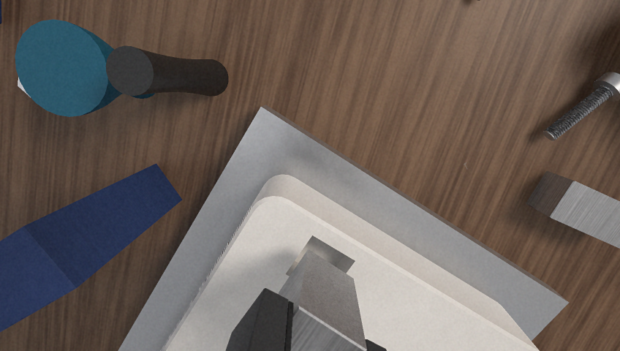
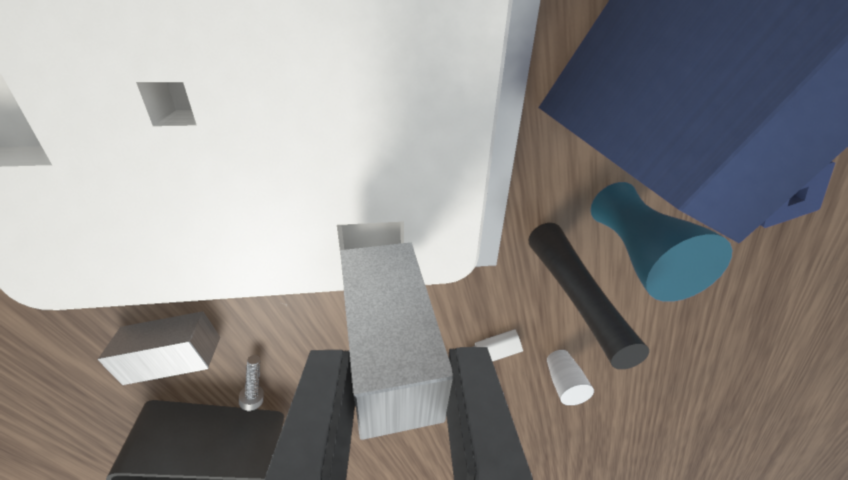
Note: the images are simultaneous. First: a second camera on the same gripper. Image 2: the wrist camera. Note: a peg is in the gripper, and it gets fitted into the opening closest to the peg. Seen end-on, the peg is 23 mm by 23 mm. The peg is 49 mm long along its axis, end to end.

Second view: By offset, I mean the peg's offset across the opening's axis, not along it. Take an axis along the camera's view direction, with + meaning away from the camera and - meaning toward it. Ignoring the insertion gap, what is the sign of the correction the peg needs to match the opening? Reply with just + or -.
+
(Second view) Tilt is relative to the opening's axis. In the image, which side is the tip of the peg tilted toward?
Left
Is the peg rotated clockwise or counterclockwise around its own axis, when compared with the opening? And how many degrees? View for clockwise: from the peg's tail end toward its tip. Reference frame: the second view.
0°
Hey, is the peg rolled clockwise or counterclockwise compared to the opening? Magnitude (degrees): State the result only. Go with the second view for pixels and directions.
0°
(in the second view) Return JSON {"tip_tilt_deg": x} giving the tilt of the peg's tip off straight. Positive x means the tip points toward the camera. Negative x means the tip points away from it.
{"tip_tilt_deg": 6}
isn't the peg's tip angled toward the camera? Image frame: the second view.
yes
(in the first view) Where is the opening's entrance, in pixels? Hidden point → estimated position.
(320, 267)
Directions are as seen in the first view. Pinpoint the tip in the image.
(316, 284)
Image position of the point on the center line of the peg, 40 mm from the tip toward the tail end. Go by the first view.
(311, 340)
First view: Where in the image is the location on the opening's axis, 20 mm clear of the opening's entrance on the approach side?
(320, 292)
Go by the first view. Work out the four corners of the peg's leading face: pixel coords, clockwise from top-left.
(308, 250), (351, 278), (323, 318), (280, 290)
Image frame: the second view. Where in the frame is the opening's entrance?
(372, 250)
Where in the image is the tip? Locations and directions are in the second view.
(377, 270)
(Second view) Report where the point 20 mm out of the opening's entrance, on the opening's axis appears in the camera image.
(373, 285)
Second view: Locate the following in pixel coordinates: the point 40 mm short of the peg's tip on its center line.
(398, 377)
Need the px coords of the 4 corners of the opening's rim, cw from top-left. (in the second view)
(336, 224), (403, 221), (404, 272), (342, 276)
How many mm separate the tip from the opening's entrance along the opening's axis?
13.7 mm
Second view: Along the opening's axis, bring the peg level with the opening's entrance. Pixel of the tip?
(376, 247)
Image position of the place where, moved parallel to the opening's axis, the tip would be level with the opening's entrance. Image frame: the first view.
(316, 267)
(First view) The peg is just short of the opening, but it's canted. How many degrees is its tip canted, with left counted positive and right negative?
-2°
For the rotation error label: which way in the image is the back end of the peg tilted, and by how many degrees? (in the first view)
Left, 2°
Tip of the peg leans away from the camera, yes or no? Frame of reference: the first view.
Yes
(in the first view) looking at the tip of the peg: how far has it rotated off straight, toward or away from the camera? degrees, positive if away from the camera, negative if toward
+8°
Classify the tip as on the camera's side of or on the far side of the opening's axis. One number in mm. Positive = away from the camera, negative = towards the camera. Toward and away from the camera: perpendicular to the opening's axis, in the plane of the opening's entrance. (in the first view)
0.2
